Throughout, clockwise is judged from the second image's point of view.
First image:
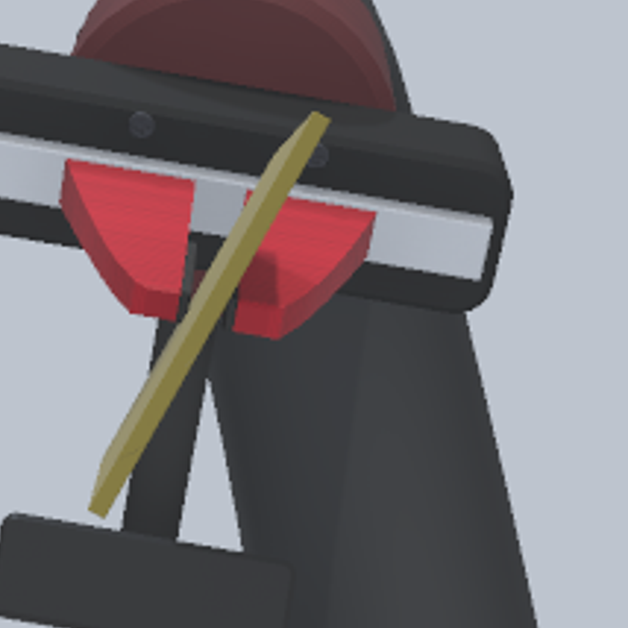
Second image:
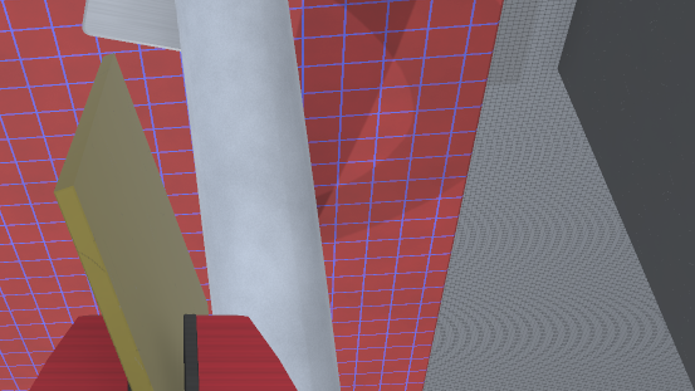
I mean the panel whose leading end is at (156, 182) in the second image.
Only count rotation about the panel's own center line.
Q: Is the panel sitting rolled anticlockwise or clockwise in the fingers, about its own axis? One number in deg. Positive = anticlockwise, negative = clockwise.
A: 19.7
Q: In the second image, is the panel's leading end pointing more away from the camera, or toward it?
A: Away
